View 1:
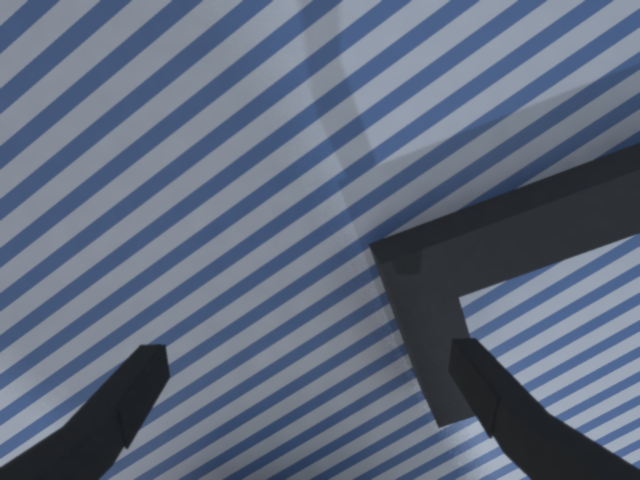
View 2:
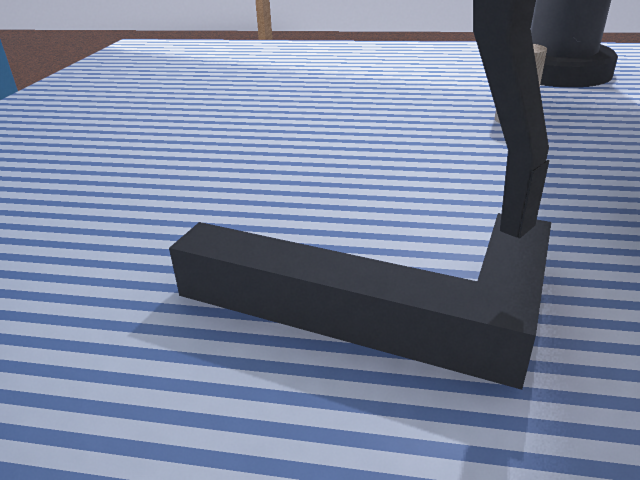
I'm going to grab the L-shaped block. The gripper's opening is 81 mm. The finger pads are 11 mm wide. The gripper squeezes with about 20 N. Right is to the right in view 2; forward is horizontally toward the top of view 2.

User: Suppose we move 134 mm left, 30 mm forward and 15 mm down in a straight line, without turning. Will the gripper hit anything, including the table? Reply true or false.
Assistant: false
